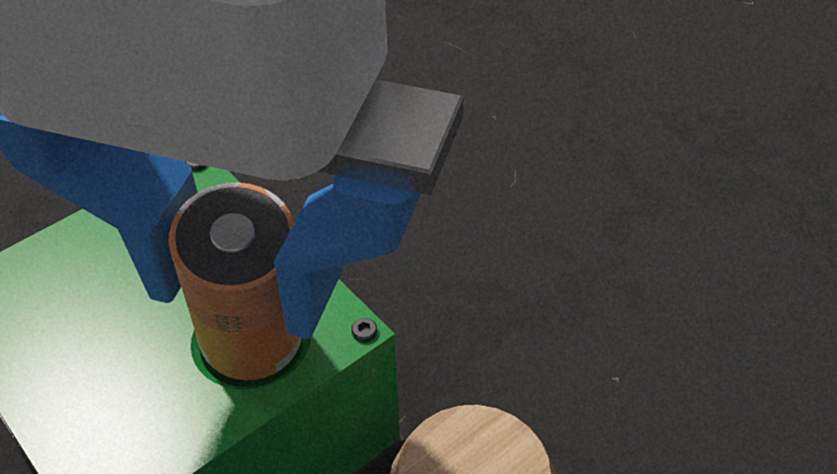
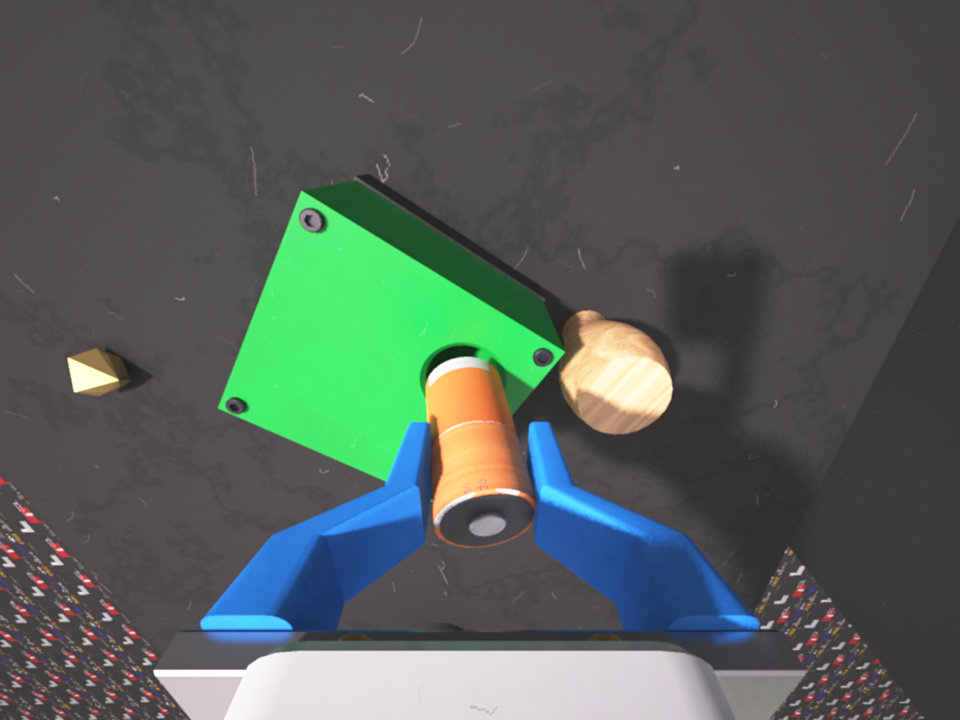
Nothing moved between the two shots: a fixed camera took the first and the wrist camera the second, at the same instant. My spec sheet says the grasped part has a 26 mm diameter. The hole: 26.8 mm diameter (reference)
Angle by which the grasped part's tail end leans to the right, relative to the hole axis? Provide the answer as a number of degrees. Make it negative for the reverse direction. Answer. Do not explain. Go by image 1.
1
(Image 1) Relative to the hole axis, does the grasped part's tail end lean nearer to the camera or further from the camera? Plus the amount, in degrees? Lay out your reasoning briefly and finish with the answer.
If it were straight, the grasped part would be seen about 37° from end-on
It's seen about 24° from end-on
Its tail end leans 37 - 24 = 13° nearer to the camera, so its tip points further from the camera
Answer: Nearer, 13 degrees
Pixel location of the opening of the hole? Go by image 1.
x=251, y=338
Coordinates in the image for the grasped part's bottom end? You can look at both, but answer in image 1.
x=250, y=332
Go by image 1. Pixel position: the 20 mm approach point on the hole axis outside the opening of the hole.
x=239, y=289
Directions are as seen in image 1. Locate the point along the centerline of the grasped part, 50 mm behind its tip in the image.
x=232, y=234
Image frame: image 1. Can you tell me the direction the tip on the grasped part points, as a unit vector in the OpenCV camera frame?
[-0.08, 0.49, 0.87]
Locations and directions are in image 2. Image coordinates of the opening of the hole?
x=463, y=381
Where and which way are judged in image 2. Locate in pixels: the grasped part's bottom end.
x=463, y=386
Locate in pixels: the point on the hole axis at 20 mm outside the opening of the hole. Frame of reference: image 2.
x=460, y=415
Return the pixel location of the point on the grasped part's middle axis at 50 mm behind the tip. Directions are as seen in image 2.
x=487, y=522
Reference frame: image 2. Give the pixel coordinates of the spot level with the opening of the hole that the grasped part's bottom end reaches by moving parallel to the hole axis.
x=464, y=381
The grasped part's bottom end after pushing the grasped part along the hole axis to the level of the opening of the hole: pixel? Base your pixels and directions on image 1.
x=252, y=338
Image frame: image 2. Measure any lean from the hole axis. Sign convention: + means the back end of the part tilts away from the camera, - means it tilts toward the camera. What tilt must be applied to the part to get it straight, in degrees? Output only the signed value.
-9
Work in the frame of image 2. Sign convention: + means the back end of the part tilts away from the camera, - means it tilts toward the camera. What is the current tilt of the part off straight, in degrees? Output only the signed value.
+9
